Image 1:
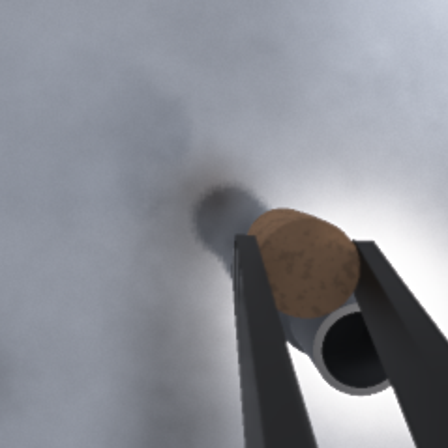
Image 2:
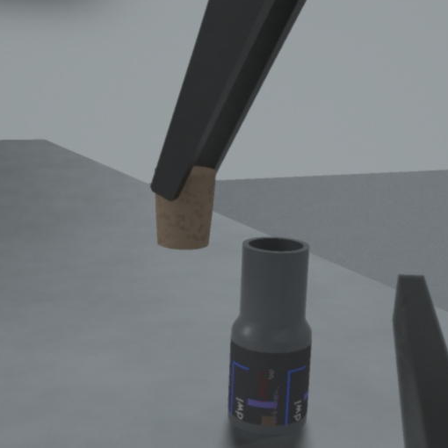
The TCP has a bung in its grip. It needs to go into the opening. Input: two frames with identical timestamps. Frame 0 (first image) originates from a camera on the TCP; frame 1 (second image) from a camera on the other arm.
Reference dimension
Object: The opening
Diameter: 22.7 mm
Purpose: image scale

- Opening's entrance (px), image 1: [361, 349]
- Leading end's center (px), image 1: [282, 243]
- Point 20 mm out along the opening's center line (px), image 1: [388, 378]
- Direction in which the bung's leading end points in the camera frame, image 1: [0.03, -0.10, 0.99]
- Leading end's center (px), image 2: [183, 243]
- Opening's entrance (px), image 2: [276, 244]
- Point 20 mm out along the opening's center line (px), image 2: [278, 196]
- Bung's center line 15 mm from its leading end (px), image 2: [184, 205]
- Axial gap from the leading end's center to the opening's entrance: 2 mm
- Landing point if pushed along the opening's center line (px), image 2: [182, 248]
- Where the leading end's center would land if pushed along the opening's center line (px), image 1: [281, 242]
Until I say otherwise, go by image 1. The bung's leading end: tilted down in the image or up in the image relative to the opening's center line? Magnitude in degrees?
0.6° up
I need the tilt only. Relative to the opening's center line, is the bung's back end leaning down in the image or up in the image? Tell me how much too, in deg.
0.6° down
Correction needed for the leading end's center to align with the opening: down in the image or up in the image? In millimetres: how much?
31 mm down
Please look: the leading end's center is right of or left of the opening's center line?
Left
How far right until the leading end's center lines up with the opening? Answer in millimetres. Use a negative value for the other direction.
24
